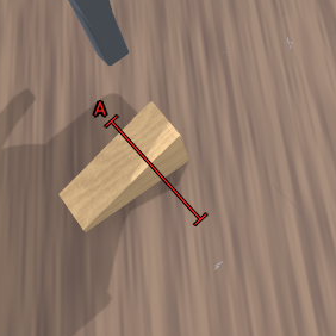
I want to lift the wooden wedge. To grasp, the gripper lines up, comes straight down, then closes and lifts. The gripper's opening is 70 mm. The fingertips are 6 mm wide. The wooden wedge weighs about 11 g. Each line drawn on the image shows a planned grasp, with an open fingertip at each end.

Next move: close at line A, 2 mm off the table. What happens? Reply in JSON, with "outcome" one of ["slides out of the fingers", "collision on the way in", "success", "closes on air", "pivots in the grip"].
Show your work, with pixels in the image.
Open fingertips: [111, 121] and [200, 219]
Way in: clear.
The fingers overlap it by 19 mm from their tips.
Width at the pads: 22 mm
Once gripped, the pads press on it about 5° from head-on.
Weight: about 11 g
Center of mass: [134, 161], 5 mm horizontally from the middle of where it's gripped
The pads can hold that.
Answer: {"outcome": "success"}
